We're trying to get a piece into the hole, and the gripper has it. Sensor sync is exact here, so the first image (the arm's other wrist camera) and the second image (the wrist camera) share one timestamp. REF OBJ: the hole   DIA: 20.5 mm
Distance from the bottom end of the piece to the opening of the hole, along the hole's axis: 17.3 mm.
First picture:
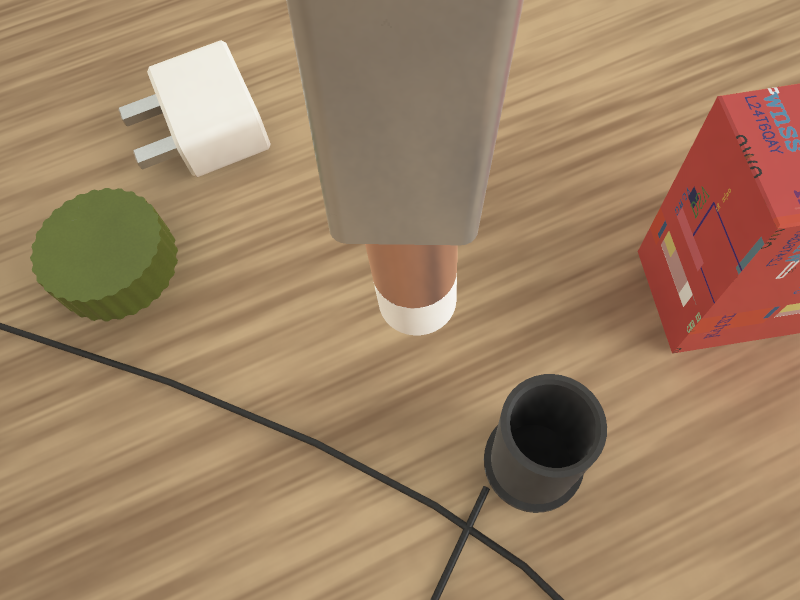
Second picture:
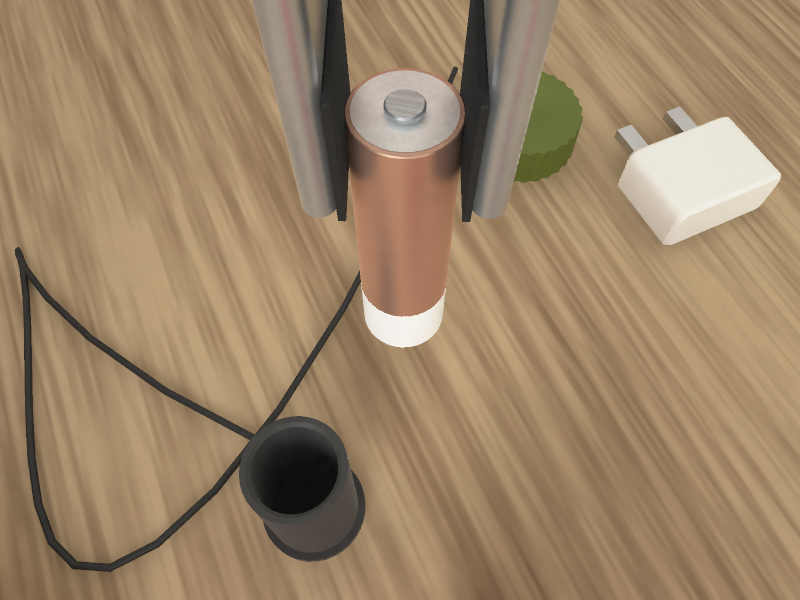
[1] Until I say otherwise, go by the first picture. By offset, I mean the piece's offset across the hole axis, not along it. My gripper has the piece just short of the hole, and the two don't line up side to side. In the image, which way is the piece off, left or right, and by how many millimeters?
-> Left, 36 mm
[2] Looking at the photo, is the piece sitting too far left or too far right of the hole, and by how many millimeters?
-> Too far left, 36 mm
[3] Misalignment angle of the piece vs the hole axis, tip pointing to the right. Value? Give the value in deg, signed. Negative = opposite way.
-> 0
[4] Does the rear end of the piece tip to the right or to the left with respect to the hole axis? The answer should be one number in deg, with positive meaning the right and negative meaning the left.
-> 0
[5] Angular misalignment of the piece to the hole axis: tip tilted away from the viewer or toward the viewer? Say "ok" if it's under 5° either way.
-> ok
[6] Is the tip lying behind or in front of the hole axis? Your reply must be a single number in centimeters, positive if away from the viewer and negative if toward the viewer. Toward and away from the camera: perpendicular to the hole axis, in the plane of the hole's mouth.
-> 1.9
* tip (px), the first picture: (417, 300)
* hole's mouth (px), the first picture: (553, 424)
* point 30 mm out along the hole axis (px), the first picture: (574, 385)
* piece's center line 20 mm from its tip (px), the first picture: (413, 259)
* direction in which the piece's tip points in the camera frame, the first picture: [0.05, 0.42, 0.90]
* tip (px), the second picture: (403, 312)
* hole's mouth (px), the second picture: (293, 468)
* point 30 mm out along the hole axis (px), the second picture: (272, 427)
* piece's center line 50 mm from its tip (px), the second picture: (404, 174)
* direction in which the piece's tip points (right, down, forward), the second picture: [-0.01, 0.48, 0.88]
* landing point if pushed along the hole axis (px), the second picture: (403, 343)
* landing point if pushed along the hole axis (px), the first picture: (420, 328)
